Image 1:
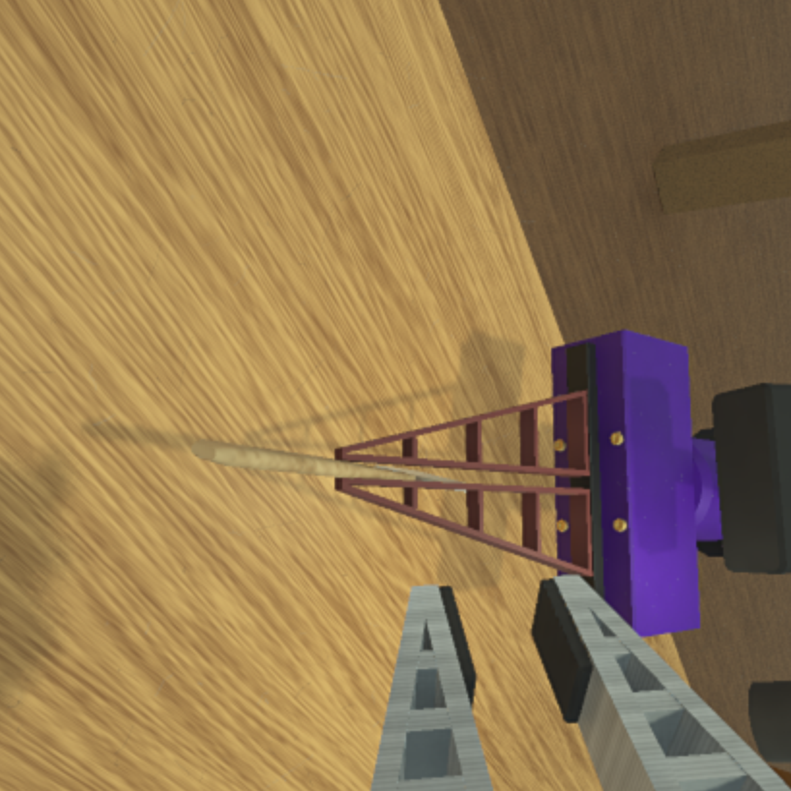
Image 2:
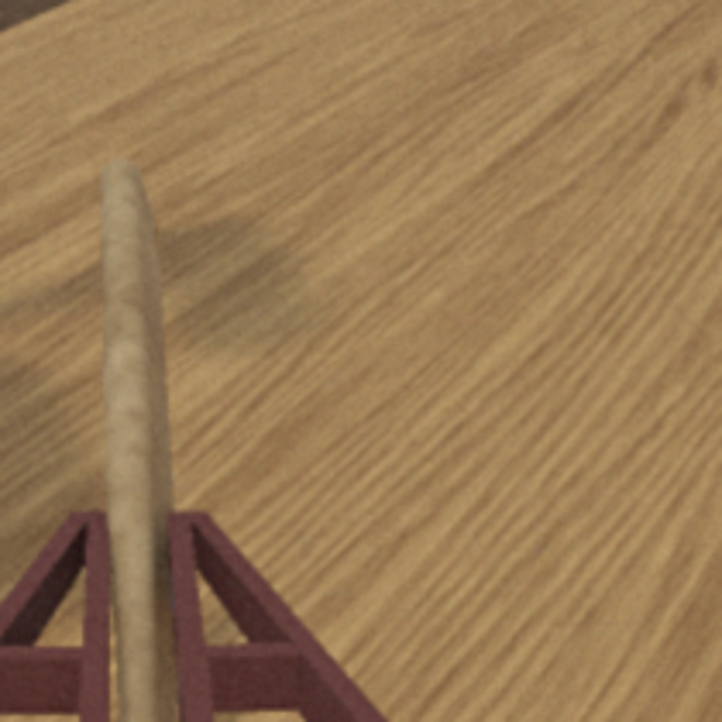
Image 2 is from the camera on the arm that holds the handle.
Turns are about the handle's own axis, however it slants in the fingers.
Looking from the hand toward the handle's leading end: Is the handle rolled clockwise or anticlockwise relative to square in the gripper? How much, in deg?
Anticlockwise, 15°
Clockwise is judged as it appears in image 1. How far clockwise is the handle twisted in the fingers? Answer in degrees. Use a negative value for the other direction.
15
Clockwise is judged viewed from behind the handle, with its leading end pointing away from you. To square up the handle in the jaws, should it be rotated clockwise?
Yes
